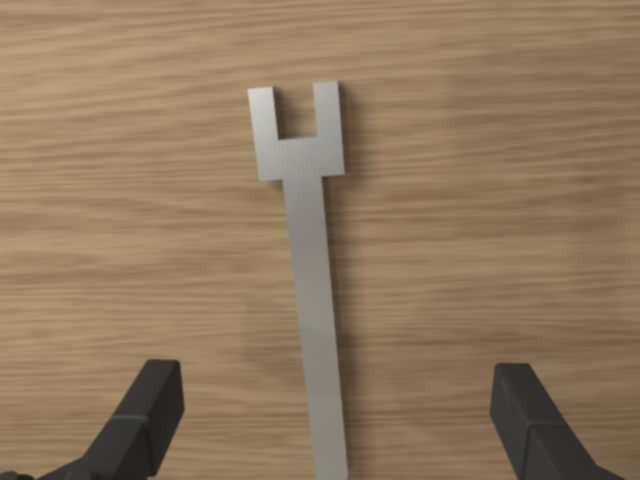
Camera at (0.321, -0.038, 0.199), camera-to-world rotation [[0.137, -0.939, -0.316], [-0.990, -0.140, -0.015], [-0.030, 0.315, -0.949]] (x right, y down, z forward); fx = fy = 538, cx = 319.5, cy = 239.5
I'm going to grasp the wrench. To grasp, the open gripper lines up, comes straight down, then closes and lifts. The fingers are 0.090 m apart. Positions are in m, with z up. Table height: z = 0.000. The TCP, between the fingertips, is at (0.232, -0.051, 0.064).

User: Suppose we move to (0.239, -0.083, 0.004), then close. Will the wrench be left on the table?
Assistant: Yes.
